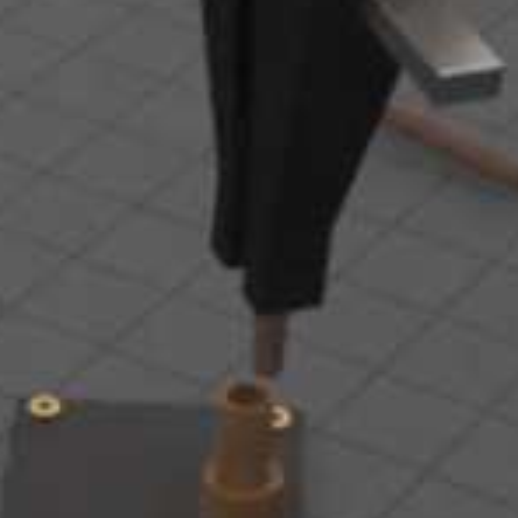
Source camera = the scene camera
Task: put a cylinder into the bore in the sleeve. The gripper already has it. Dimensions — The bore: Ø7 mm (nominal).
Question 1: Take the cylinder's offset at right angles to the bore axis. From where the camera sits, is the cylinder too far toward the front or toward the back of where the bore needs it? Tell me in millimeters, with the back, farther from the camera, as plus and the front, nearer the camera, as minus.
+3.3 mm
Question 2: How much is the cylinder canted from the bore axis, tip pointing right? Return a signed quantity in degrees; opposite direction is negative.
-2
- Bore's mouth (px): (246, 396)
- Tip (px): (266, 367)
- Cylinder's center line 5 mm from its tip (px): (268, 343)
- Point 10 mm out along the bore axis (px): (248, 346)
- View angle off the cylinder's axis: 54 degrees
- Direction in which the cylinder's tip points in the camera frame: [-0.03, 0.82, 0.57]
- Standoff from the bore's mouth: 3.7 mm
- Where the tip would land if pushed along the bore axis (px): (265, 385)
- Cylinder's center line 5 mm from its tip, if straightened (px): (267, 342)
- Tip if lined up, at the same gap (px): (247, 377)
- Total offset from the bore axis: 4.5 mm
